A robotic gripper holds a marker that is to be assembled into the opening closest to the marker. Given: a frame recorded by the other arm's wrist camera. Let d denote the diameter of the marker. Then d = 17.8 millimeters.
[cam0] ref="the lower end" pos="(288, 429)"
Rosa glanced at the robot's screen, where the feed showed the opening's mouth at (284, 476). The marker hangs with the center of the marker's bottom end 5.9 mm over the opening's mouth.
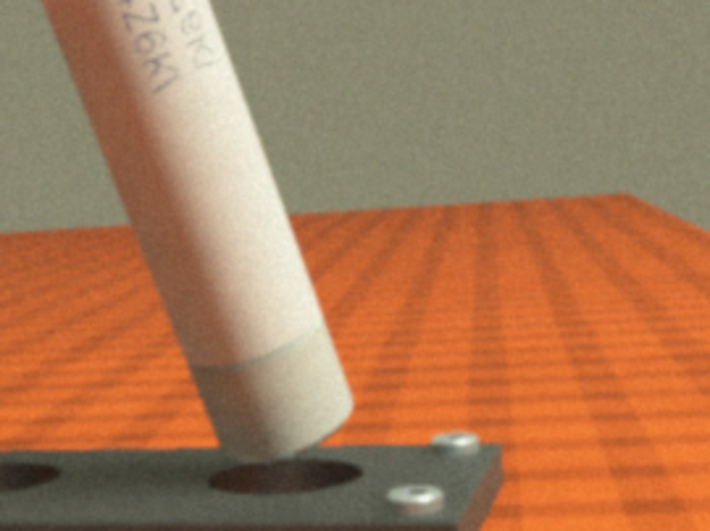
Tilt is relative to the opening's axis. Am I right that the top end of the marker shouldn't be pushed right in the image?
No

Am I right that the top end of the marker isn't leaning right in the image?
Yes

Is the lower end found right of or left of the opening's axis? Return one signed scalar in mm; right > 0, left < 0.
1

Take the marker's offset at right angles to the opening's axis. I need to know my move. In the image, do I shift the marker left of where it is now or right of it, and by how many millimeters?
Left of it, 1 mm

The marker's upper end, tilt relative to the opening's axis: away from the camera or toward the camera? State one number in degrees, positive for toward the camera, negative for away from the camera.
14

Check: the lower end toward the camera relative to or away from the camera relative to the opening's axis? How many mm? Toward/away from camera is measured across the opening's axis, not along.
0 mm

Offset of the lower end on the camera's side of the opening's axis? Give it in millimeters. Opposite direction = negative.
0

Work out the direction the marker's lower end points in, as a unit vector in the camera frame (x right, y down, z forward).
[0.33, 0.88, 0.34]

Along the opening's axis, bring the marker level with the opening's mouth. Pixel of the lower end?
(291, 475)
